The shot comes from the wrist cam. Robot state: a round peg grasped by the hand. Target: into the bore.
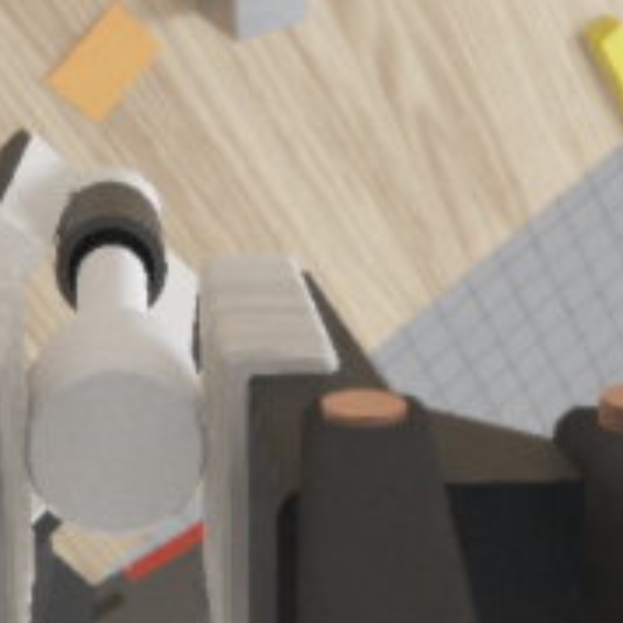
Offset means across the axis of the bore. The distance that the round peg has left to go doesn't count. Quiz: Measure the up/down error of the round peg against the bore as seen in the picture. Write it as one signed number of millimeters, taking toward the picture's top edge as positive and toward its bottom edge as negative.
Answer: -0.8 mm
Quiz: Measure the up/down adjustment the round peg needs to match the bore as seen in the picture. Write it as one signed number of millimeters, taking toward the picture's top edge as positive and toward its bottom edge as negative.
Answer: +0.8 mm
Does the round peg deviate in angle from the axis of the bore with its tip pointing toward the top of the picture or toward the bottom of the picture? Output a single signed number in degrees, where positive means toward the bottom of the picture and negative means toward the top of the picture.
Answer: 0
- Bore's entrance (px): (111, 270)
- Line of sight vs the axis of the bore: 14 degrees
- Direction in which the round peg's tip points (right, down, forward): [-0.01, -0.23, 0.97]
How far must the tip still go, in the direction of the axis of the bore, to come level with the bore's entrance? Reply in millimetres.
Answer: Hard to tell when looking along the axis: probably 0 to 17 mm. A look from the side would settle it.
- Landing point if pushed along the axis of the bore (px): (111, 277)
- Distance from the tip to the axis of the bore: 0.8 mm
